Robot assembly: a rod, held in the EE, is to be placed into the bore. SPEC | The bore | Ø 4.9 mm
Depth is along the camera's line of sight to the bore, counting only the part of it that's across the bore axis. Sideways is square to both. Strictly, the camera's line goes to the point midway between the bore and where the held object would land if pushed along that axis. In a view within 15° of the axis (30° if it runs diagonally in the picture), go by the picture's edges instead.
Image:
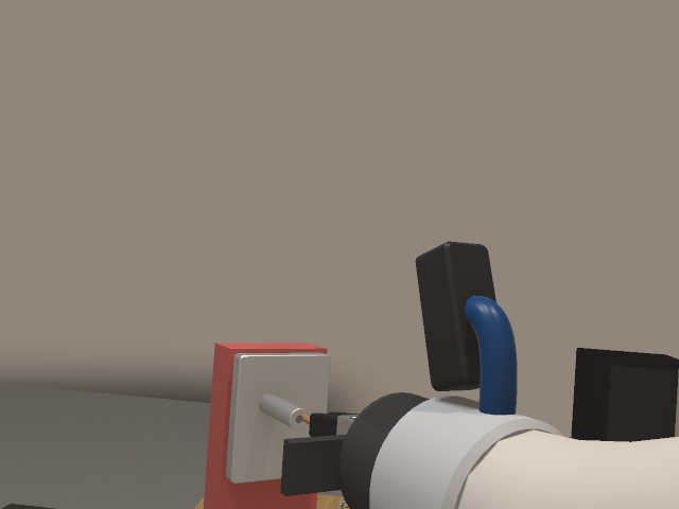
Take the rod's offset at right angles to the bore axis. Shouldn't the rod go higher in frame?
No
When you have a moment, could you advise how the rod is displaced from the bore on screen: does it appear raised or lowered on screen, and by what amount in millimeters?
Raised, 2.2 mm
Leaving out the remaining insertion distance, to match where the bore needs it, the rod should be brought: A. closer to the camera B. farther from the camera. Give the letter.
B
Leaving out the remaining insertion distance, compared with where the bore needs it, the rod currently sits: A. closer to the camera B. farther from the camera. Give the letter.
A
